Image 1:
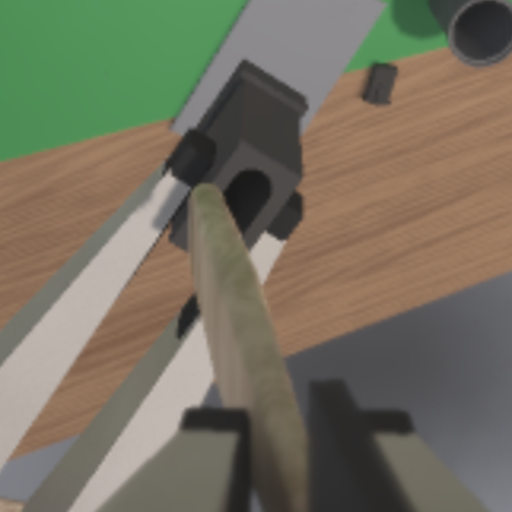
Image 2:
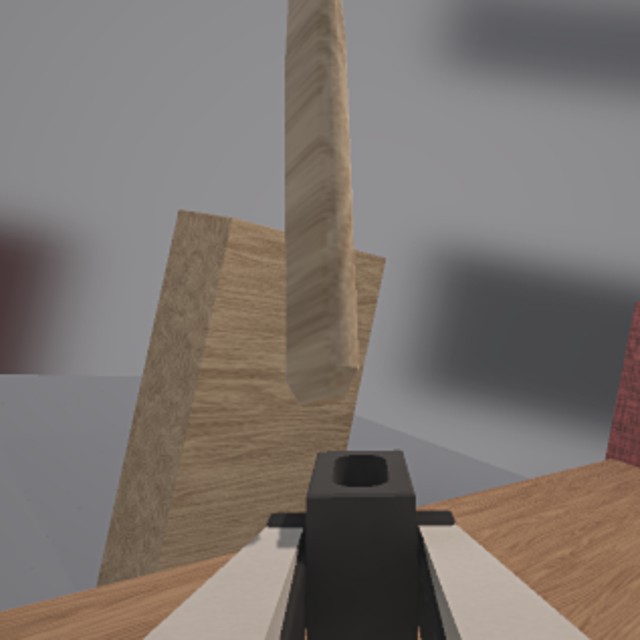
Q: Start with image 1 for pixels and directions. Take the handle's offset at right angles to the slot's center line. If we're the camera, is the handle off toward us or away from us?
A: toward us

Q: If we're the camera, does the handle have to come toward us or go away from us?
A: away from us

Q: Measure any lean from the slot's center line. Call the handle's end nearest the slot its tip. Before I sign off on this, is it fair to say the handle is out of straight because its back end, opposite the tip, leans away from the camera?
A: No

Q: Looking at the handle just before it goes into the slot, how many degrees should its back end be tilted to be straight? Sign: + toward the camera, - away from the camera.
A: -14.9°

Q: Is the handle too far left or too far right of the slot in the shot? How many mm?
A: Left, 5.6 mm

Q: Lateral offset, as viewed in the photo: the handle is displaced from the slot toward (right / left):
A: Left

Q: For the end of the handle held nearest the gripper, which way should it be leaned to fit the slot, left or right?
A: left

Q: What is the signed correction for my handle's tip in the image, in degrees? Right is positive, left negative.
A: 5.9°

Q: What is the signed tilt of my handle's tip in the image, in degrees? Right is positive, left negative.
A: -5.9°

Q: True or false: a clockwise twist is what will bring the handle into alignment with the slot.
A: True

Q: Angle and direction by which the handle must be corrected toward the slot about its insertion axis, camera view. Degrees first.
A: 31.8° clockwise
